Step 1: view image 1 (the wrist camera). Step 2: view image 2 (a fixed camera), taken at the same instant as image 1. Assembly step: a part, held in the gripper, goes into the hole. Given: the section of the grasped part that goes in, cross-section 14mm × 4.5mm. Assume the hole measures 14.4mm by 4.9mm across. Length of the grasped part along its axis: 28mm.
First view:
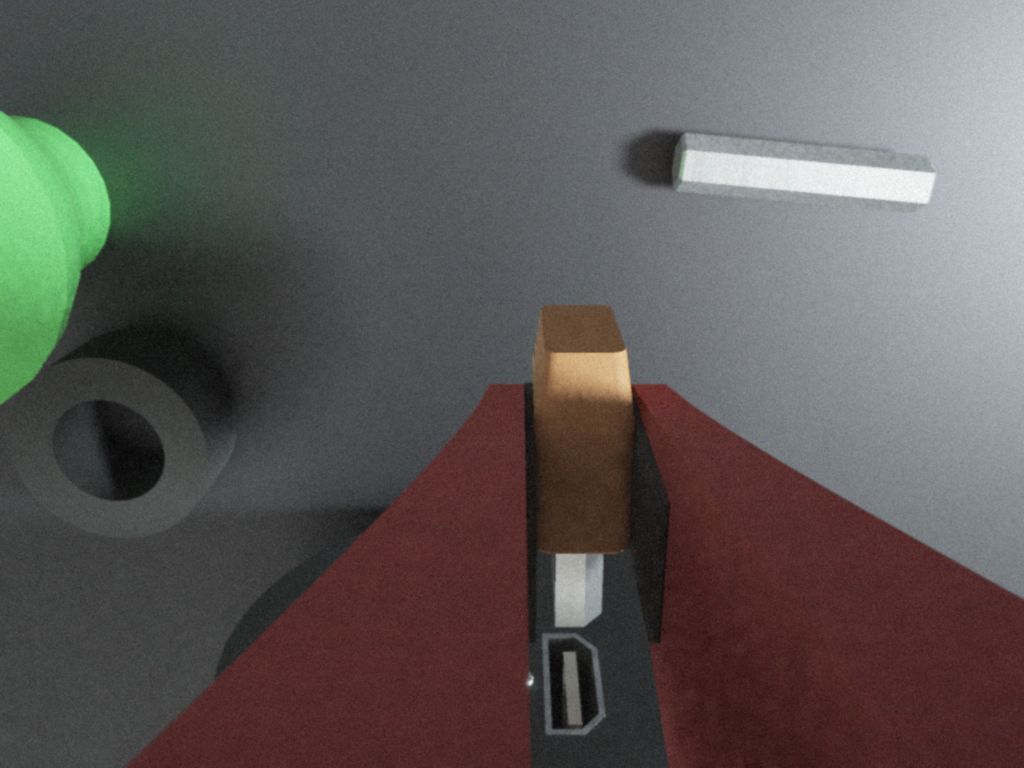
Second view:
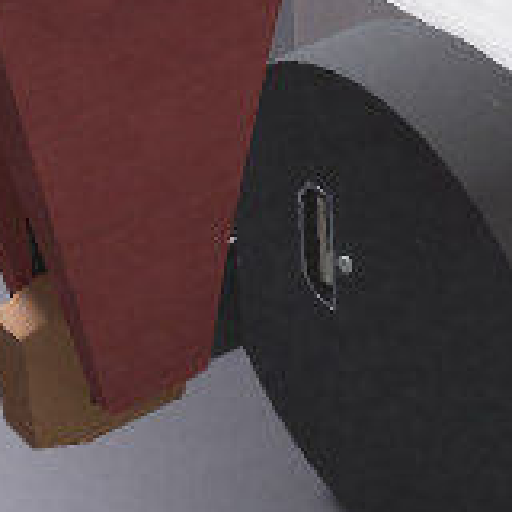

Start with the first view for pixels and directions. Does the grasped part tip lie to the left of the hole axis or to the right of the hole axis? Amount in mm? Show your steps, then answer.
Tip at x=574, y=585, hole at x=572, y=680
Gap along the axis ≈ 11.9 mm
Pushed straight in, it lands at x=572, y=680
Its miss has a component of 0.0 px to the left
Scale that way ≈ 9.4 px/mm
Offset = 0.0 / 9.4 = 0.0 mm
Answer: 0.0 mm
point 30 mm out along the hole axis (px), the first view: x=578, y=422
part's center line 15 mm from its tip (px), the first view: x=577, y=452
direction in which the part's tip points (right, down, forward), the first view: [0.01, 0.93, 0.36]
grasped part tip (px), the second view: x=229, y=283
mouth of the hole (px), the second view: x=317, y=242
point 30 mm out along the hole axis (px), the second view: x=89, y=347
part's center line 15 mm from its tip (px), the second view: x=113, y=336
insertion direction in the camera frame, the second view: [0.85, -0.34, 0.40]
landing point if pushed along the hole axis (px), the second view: x=317, y=242
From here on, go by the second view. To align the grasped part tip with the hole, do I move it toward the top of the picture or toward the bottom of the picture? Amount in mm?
0.0 mm
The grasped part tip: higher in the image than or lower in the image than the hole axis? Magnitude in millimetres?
0.0 mm
